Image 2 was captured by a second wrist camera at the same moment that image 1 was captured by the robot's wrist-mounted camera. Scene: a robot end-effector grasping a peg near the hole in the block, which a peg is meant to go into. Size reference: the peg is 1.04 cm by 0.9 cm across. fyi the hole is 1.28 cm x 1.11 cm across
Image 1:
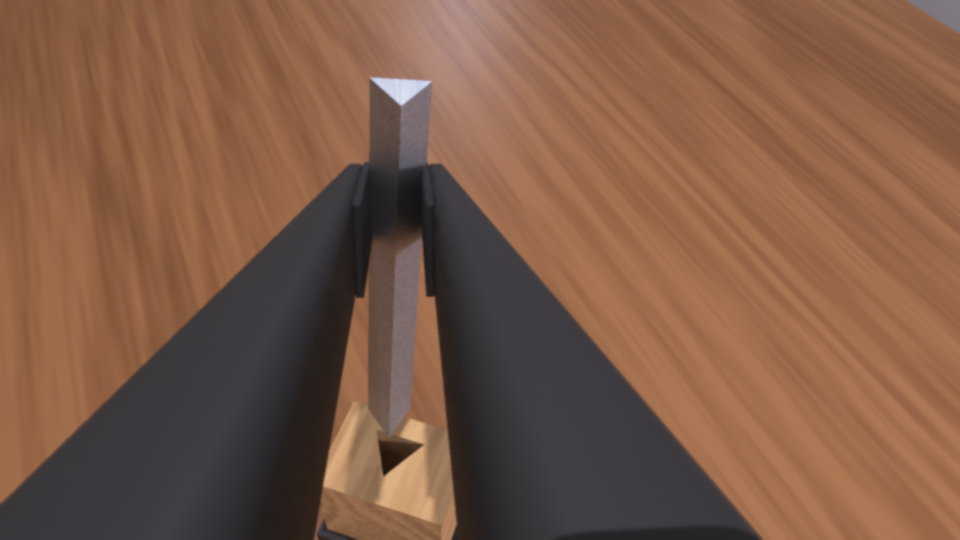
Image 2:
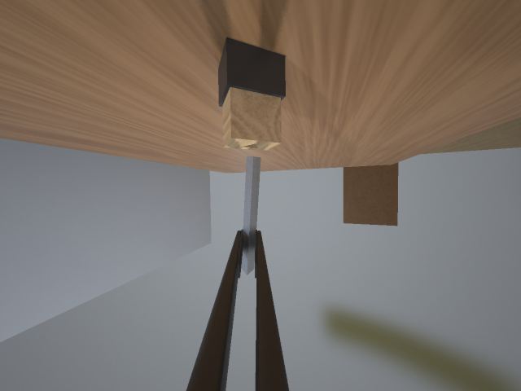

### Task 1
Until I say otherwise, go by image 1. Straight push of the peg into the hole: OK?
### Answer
No. Tilt the peg's back end 5° to the left and 7° nearer to the camera, pivoting on its leading end. Twist it 22° clockwise, as seen from its back end. Shift the peg 1 mm to the right and 6 mm nearer to the camera. Then slide it straight in.
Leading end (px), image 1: [389, 417]
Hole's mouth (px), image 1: [394, 449]
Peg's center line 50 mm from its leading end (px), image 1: [394, 261]
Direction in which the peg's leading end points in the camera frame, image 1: [-0.11, 0.75, 0.65]
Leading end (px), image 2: [253, 156]
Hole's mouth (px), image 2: [251, 146]
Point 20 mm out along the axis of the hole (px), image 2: [252, 176]
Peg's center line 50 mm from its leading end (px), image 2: [249, 225]
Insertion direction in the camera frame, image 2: [-0.01, -1.00, -0.03]
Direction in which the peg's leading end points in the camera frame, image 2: [0.06, -0.98, -0.17]
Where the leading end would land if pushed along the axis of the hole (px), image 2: [253, 148]
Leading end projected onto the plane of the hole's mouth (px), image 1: [390, 430]

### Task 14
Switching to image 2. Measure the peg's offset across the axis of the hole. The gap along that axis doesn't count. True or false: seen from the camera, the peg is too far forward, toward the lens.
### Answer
False

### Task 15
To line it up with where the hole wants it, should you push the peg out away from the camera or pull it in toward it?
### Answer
Pull in
